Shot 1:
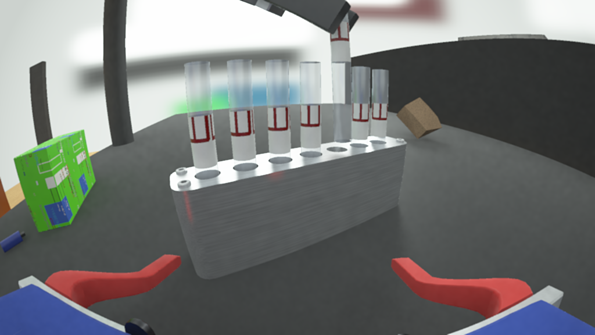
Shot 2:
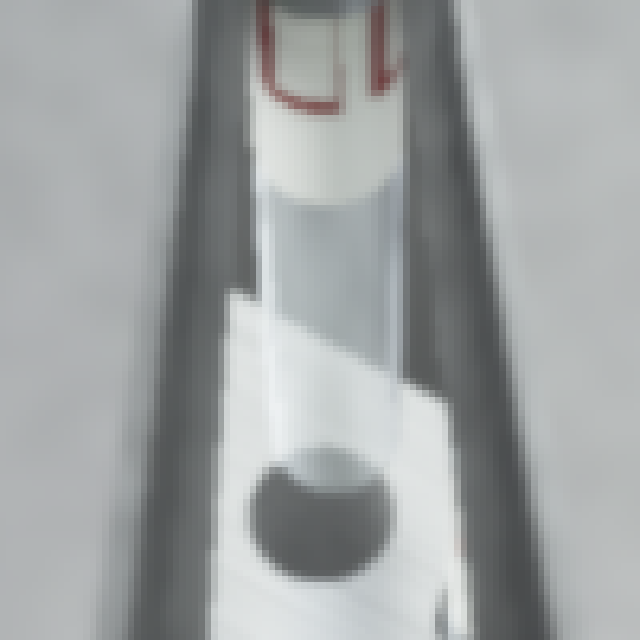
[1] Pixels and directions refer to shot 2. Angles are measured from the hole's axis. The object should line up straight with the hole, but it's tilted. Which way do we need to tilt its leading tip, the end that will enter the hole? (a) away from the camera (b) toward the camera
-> b

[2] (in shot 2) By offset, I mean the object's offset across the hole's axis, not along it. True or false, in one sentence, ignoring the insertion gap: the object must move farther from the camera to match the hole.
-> False, it must not move farther from the camera.

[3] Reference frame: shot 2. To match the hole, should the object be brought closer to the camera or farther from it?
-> Closer

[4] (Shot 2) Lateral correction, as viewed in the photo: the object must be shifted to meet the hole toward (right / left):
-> Left
